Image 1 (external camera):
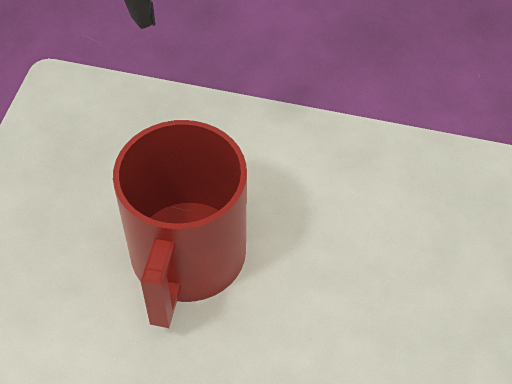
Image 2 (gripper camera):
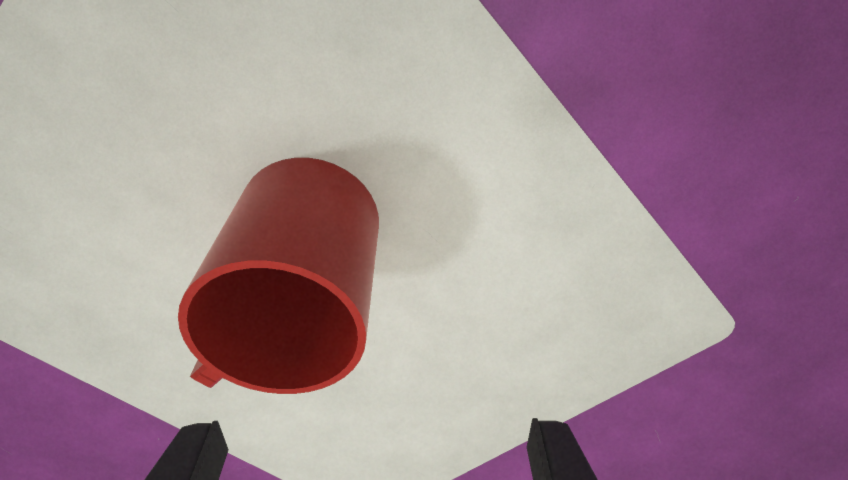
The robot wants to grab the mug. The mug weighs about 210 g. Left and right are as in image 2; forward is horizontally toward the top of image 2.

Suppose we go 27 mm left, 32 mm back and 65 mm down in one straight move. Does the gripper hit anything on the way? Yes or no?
No
